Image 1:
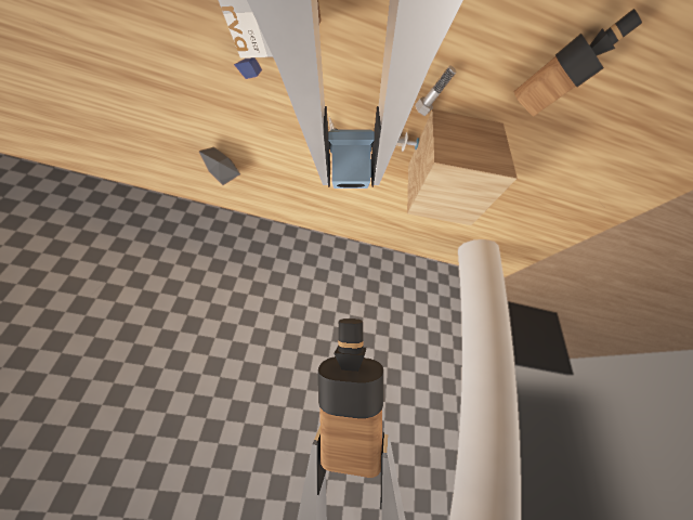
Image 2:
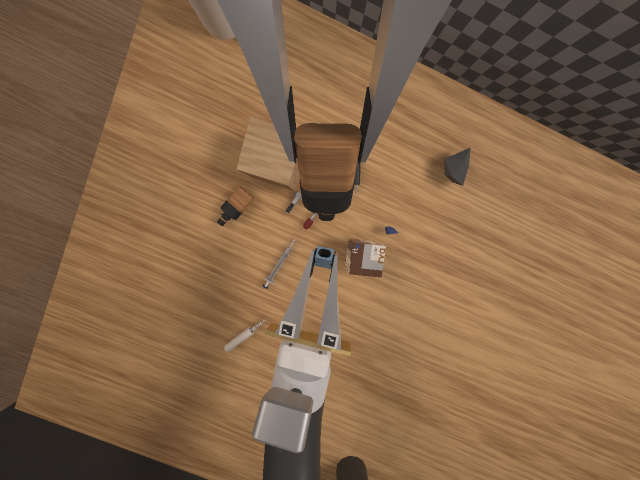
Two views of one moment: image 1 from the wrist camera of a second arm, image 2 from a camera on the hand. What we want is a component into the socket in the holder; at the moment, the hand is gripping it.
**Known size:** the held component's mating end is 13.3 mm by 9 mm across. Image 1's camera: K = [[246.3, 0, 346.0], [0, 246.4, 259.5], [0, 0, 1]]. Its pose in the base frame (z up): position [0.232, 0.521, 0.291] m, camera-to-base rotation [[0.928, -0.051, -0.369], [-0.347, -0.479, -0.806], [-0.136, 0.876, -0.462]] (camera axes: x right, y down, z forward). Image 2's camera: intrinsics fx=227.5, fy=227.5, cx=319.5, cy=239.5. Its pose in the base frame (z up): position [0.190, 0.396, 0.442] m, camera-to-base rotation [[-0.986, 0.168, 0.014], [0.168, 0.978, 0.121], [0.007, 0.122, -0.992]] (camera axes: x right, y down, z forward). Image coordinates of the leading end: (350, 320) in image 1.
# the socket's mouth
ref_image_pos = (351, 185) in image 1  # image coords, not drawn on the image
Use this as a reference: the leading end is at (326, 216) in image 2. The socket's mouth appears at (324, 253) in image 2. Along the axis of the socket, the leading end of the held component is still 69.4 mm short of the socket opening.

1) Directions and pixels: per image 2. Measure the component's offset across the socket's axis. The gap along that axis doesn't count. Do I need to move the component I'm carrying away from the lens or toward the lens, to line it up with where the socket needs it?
I need to move it toward the lens.

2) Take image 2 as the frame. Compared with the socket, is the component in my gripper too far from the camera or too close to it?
It's too far from the camera.

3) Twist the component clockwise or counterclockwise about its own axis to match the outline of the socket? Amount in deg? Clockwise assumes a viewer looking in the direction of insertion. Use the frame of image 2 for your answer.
Clockwise, 10°
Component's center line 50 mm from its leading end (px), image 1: (351, 411)
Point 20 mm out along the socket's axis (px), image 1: (351, 226)
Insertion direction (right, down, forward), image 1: [0.00, -1.00, -0.08]
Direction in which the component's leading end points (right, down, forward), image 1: [-0.01, -1.00, -0.06]
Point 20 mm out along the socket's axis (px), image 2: (324, 245)
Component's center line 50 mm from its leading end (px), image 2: (327, 173)
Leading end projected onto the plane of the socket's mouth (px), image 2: (325, 250)
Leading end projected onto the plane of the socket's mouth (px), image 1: (350, 186)
